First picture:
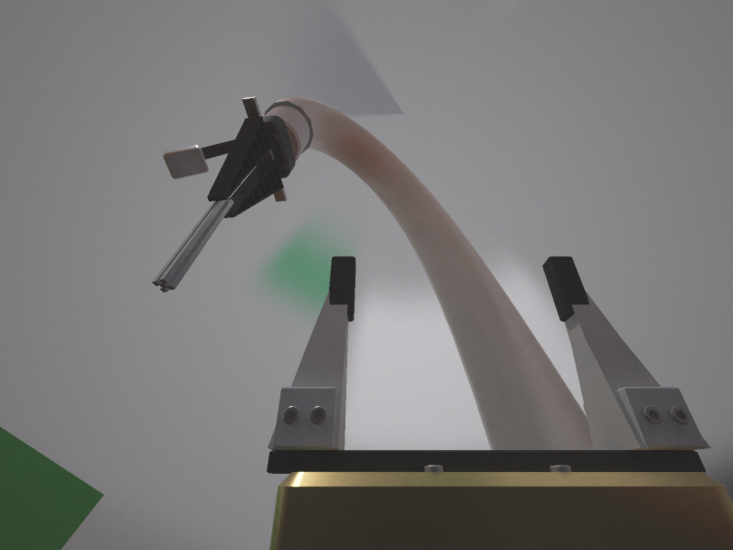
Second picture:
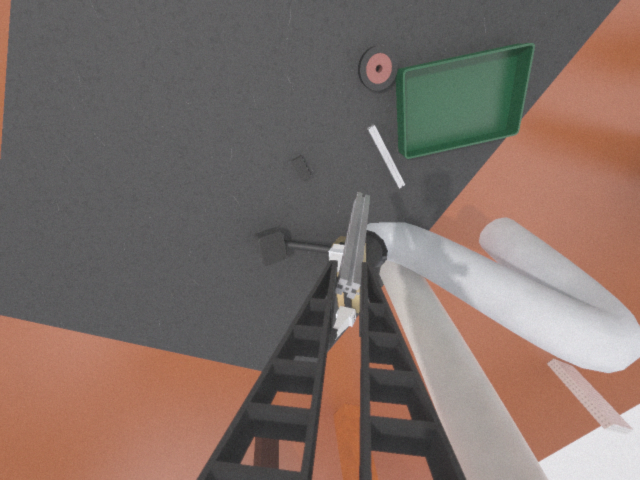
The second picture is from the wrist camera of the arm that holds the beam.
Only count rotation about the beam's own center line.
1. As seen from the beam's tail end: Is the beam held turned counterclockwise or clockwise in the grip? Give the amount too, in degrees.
clockwise, 15 deg
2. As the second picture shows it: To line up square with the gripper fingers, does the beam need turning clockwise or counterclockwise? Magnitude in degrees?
counterclockwise, 15 deg
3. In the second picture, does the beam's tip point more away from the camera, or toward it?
away
